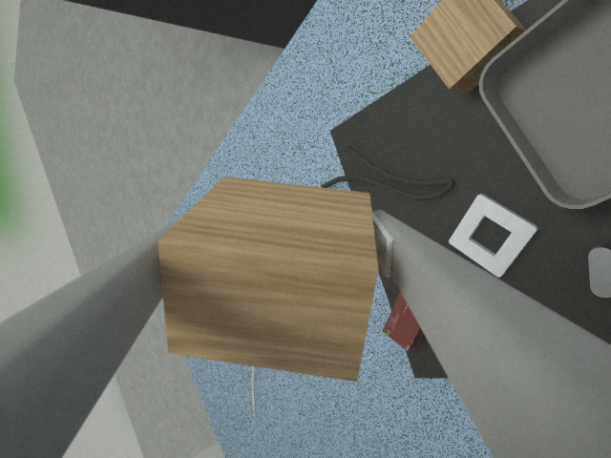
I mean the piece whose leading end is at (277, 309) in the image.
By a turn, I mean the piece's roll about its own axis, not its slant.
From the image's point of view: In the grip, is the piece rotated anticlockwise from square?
no
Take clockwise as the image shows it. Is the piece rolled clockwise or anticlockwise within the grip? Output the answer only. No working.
clockwise
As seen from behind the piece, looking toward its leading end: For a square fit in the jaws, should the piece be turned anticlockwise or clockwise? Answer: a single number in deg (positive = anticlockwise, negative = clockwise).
9
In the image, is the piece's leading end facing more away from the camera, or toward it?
away
